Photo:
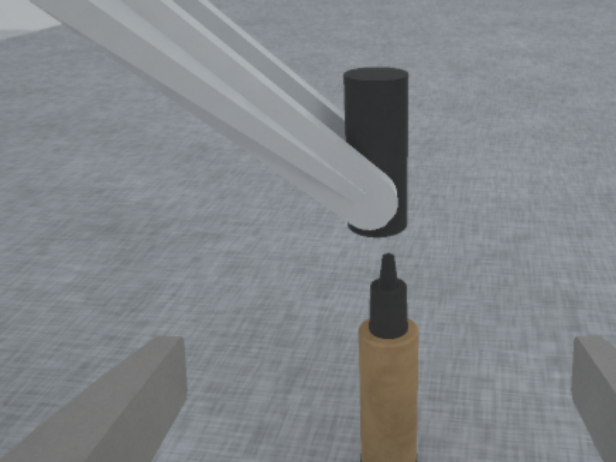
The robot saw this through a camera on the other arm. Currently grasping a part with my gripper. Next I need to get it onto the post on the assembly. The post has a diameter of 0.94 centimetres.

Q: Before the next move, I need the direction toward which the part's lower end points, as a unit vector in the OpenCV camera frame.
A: [0.00, 0.92, 0.39]

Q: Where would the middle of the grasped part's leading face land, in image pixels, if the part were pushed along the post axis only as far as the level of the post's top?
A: [377, 245]

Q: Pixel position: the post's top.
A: [388, 255]

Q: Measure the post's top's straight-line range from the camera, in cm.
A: 16.1 cm

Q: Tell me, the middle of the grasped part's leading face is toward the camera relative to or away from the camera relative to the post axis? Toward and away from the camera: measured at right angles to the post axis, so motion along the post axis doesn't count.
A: Away

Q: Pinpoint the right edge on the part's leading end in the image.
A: [407, 225]

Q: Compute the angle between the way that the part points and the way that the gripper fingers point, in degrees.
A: 50.2 deg

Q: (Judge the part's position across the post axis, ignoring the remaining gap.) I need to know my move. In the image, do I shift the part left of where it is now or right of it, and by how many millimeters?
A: Right of it, 2 mm

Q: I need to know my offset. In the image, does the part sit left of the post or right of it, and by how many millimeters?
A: Left of it, 2 mm

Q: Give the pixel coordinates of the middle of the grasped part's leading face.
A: [377, 225]
